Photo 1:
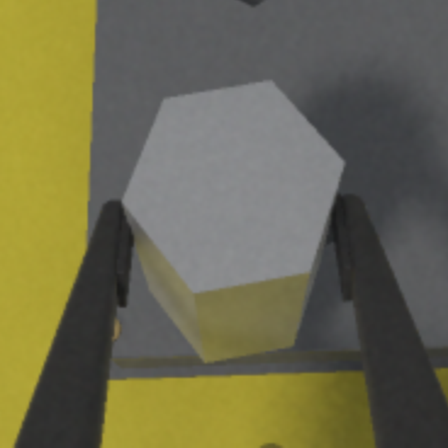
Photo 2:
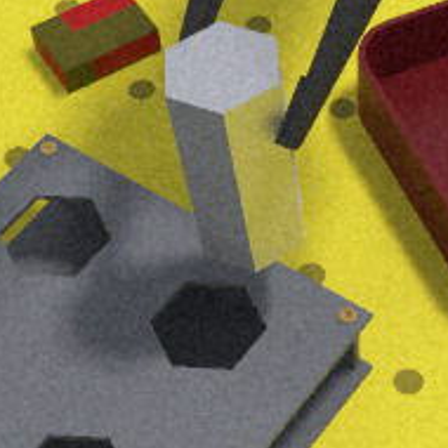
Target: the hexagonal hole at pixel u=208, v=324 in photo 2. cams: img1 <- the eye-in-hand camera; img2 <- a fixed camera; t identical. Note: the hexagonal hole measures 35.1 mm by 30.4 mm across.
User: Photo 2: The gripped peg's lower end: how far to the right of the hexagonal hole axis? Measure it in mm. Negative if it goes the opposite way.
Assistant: 16.5
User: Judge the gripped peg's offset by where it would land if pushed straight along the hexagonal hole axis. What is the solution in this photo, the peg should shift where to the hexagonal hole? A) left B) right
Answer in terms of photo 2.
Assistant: A
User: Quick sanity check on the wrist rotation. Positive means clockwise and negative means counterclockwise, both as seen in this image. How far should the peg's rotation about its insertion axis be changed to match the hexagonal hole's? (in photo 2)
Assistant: -21°
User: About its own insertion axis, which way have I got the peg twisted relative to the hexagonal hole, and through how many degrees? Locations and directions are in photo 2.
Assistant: Clockwise, through 21 degrees.
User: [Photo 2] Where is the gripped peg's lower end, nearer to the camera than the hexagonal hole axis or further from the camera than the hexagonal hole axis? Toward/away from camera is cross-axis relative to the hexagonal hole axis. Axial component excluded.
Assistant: Further
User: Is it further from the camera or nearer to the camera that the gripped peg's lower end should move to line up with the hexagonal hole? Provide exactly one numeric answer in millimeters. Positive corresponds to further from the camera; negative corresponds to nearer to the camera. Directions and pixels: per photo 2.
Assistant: -12.6
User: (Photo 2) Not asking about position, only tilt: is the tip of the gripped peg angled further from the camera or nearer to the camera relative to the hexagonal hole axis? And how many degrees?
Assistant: 3 degrees nearer
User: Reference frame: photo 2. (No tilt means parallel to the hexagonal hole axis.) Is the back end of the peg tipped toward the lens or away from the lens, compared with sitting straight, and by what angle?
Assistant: Away from the lens, 3°
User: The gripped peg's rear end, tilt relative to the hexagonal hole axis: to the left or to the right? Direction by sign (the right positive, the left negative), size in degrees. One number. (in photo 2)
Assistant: -3
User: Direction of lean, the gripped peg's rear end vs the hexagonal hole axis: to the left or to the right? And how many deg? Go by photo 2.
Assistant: 3 degrees left
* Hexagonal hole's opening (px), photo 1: (260,202)
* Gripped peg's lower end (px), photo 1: (235,275)
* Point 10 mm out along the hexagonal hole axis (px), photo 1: (257,190)
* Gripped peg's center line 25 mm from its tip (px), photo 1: (235,243)
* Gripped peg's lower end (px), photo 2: (253,227)
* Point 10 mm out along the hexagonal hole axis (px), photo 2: (205,305)
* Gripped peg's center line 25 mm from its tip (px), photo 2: (241,167)
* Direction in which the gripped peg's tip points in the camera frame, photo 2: [0.10, 0.57, 0.82]
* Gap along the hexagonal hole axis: 27.2 mm
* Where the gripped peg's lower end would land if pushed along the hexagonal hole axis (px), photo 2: (259,282)
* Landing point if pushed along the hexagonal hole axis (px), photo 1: (246,302)
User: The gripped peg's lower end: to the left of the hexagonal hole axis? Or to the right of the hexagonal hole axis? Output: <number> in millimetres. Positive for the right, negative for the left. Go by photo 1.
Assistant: -3.2
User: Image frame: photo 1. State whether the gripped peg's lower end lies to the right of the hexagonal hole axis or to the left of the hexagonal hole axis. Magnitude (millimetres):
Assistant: 3.2 mm left
